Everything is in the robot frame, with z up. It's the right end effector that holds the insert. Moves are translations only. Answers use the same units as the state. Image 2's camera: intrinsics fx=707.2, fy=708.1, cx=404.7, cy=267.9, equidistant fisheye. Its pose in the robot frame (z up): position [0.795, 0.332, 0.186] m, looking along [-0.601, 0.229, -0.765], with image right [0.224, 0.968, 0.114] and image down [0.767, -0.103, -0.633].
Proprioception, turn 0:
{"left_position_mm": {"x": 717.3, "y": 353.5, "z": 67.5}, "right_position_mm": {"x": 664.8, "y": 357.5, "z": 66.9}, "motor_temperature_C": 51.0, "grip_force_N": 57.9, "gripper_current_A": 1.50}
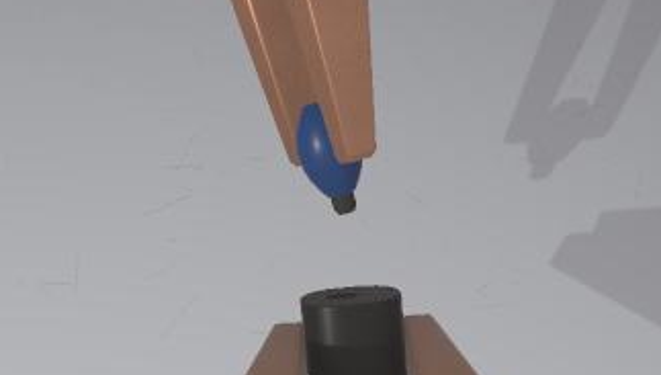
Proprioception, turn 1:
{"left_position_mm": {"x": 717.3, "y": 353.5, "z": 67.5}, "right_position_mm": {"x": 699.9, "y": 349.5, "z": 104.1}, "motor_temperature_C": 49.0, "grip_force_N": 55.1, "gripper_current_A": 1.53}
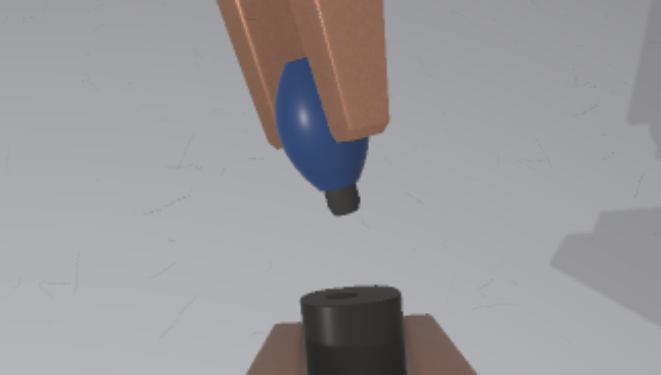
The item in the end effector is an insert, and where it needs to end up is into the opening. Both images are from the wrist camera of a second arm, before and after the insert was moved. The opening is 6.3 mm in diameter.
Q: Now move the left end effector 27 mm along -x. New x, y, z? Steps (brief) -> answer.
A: Now at {"x": 717.3, "y": 353.5, "z": 67.5}
Move by {"x": -27.0, "y": 0.0, "z": 0.0}
x: 717.3 - 27.0 = 690.3
y: 353.5 + 0.0 = 353.5
z: 67.5 + 0.0 = 67.5
So: {"x": 690.3, "y": 353.5, "z": 67.5}
